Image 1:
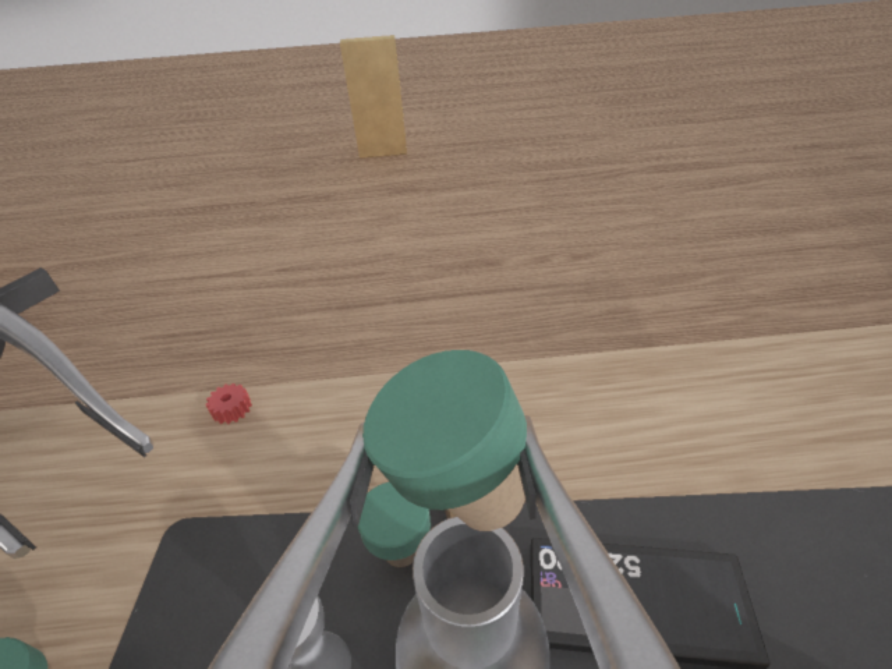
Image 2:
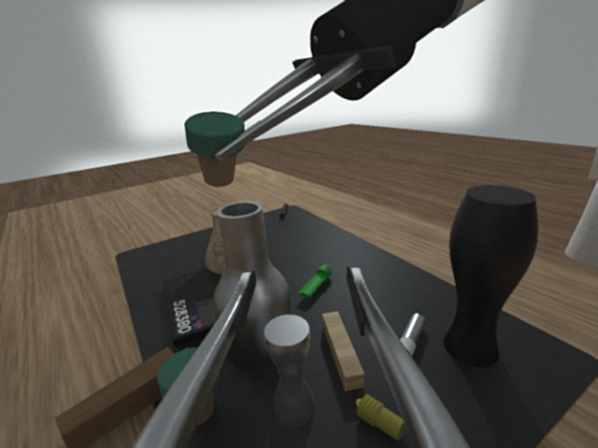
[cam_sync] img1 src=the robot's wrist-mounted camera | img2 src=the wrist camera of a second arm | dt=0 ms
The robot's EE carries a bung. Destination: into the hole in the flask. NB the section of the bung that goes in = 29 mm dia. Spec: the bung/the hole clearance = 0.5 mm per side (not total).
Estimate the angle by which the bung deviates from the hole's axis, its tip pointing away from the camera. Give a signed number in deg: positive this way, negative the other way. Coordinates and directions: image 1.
-1
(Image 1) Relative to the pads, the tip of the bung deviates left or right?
right
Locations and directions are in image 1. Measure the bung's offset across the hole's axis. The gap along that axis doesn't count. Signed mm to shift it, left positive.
8 mm
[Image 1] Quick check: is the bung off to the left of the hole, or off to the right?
It's off to the right.
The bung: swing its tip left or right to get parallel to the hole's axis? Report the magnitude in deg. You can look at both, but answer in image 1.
19 degrees left
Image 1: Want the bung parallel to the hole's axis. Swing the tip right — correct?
no
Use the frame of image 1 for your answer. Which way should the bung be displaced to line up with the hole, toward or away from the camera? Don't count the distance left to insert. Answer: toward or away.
toward
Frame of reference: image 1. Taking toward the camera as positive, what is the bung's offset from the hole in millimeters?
-11 mm
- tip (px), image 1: (490, 496)
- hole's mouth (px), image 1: (467, 566)
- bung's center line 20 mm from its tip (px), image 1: (467, 461)
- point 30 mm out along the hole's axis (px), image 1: (465, 522)
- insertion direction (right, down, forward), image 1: [0.05, 0.73, 0.69]
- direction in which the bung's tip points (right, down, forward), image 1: [0.37, 0.69, 0.62]
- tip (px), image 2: (219, 178)
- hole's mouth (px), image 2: (239, 209)
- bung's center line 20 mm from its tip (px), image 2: (217, 156)
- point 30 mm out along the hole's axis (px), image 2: (234, 172)
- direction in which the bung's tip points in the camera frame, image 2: [-0.10, 0.76, 0.65]
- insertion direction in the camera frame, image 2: [0.06, 0.91, 0.40]
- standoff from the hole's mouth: 26 mm
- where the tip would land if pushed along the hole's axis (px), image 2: (224, 209)
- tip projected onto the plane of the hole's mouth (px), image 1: (489, 535)
